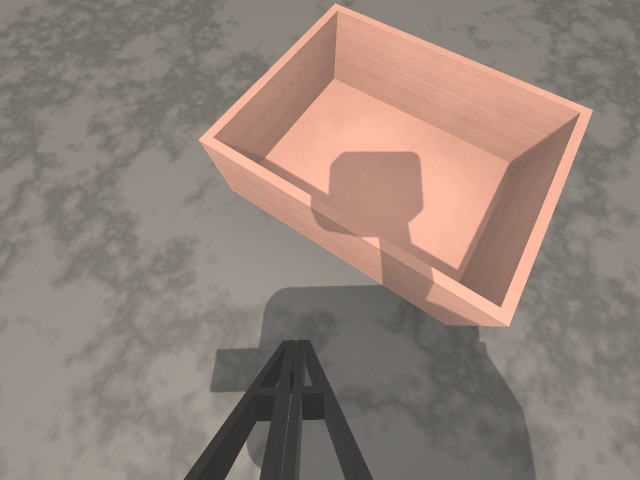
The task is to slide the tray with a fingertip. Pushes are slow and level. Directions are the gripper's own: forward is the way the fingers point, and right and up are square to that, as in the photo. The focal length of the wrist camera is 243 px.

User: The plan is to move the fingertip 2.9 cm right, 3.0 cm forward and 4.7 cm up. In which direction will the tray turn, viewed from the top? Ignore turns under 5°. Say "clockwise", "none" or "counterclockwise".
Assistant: none

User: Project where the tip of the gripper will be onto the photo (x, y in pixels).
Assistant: (356, 222)

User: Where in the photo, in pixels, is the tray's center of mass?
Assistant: (384, 163)

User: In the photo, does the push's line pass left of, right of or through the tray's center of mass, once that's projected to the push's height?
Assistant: Through it
